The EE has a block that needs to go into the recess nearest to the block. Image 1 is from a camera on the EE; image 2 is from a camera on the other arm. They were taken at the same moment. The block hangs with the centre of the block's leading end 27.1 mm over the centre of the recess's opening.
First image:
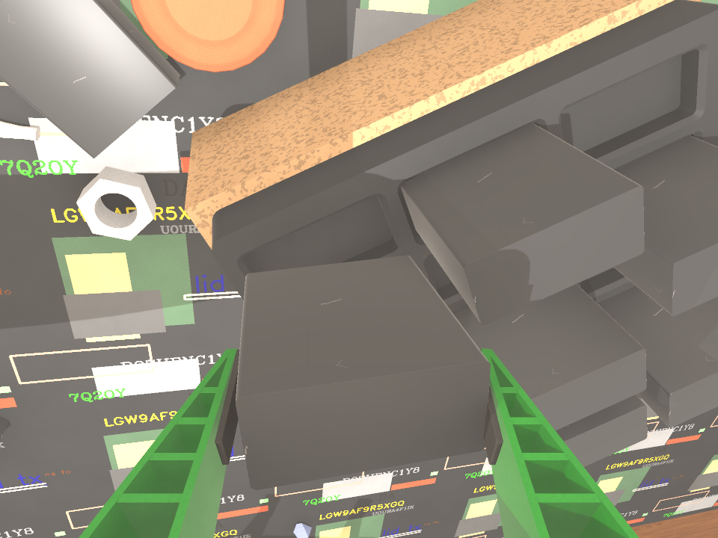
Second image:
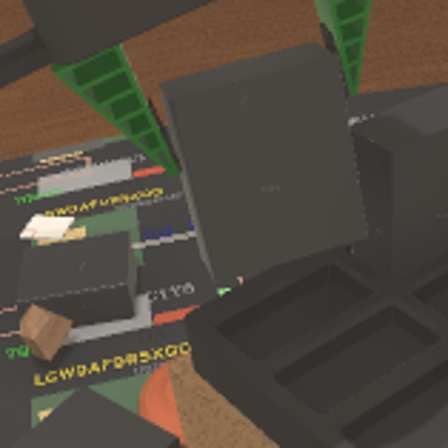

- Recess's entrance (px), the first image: (324, 255)
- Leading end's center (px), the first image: (332, 298)
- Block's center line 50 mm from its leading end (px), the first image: (358, 387)
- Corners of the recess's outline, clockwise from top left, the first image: (240, 260), (379, 196), (401, 251), (272, 310)
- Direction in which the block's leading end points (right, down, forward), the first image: [-0.17, -0.38, 0.91]
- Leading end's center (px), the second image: (283, 246)
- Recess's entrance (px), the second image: (294, 305)
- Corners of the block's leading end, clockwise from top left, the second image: (200, 255), (344, 211), (369, 236), (216, 284)
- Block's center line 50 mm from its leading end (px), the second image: (254, 109)
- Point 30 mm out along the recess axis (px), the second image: (288, 237)
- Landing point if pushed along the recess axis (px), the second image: (289, 307)
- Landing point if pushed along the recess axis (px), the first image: (318, 256)
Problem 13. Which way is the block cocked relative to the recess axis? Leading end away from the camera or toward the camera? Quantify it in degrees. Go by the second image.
Toward, 10°
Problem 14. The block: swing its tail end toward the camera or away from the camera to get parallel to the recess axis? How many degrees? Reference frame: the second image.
Toward, 10°
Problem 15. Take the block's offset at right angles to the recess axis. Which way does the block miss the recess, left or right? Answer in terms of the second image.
left
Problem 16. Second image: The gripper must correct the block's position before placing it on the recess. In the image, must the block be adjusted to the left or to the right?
To the right
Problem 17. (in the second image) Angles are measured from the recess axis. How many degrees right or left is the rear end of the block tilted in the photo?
6° left.
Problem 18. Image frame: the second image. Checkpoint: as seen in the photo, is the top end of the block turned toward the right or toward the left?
left
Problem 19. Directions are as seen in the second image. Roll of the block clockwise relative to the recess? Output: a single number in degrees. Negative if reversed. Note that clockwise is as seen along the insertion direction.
20
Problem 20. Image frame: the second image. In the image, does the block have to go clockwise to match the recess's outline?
No.
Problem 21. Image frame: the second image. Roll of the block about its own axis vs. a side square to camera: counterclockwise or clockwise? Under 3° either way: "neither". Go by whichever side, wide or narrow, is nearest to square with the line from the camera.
Counterclockwise
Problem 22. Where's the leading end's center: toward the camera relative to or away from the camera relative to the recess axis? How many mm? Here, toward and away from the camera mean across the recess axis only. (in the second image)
Toward, 0.6 mm
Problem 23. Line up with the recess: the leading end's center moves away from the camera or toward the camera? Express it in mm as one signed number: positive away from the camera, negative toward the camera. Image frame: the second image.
0.6
